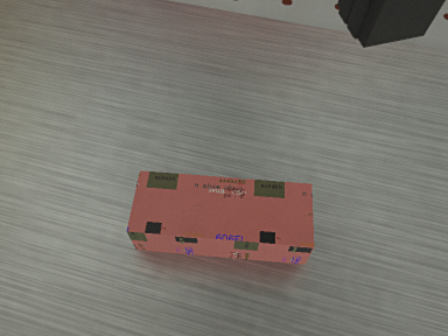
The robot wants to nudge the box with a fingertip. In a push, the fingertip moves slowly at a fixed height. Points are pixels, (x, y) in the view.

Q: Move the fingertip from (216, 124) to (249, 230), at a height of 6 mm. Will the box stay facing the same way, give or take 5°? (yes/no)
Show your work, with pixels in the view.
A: In the view, it goes mostly down.
The center of mass is at (222, 217). Projected to the push's height, it's at (222, 222).
The push's line passes right of the center of mass.
Pushing down, right of the center of mass, turns it clockwise.
Answer: no
